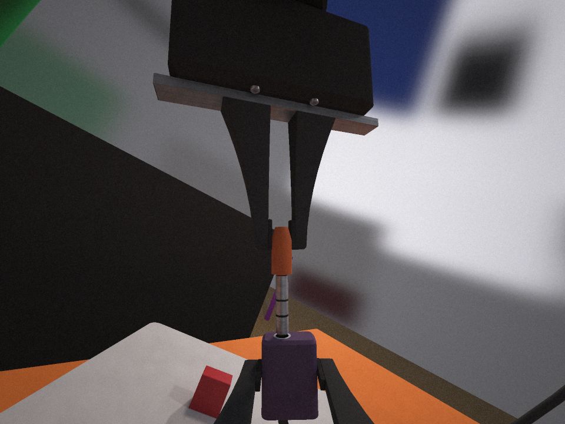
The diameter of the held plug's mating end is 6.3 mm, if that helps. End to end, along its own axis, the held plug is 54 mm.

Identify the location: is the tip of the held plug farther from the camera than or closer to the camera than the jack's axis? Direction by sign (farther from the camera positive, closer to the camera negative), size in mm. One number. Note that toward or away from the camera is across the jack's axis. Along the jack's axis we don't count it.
0
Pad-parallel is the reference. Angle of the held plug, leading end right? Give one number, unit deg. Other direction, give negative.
0
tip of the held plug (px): (282, 334)
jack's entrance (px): (282, 335)
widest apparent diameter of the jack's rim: 13 px
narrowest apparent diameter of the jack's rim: 5 px
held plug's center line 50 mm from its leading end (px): (281, 235)
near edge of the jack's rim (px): (282, 338)
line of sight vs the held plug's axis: 70°
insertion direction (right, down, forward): [0.01, 0.99, -0.13]
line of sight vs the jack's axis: 70°
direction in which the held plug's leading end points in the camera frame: [0.01, 0.99, -0.13]
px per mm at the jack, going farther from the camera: 0.8
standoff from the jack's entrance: 1 mm
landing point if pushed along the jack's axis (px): (282, 335)
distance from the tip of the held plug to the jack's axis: 0 mm
